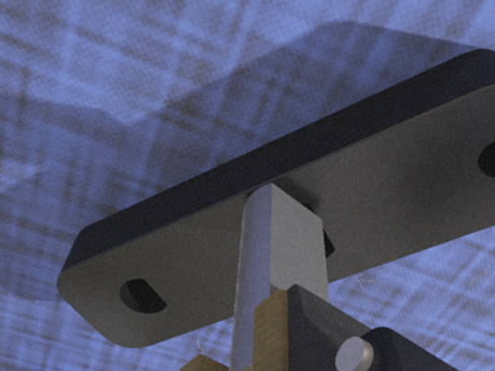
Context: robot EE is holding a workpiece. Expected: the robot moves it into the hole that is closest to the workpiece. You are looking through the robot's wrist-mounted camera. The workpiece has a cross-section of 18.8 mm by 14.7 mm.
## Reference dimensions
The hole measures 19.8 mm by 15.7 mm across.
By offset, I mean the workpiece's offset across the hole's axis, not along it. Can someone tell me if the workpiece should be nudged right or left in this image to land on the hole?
It should be nudged right.

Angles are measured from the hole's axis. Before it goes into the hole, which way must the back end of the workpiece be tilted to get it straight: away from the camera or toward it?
The back end must be tilted 2° away from the camera.

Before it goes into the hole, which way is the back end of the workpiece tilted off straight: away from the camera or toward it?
The back end is tilted 2° toward the camera.

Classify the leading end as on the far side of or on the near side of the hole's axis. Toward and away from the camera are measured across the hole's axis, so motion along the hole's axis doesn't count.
Near side

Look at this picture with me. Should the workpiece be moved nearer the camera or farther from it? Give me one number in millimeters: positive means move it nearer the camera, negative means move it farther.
-9 mm

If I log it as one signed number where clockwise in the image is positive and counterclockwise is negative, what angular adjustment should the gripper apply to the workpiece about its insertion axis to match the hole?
22°

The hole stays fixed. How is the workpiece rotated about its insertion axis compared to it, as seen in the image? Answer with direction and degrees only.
counterclockwise 22 degrees

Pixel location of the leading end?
x=282, y=216

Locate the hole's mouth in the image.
x=301, y=235

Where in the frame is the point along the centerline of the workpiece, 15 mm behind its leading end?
x=282, y=255

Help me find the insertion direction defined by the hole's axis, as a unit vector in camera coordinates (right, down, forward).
[0.03, -0.68, 0.73]

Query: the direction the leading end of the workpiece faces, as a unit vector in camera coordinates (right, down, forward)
[0.01, -0.66, 0.75]

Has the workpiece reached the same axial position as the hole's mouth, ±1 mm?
No

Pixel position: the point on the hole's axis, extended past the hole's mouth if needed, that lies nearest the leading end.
x=301, y=245

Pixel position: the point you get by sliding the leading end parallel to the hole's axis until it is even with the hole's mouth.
x=282, y=206
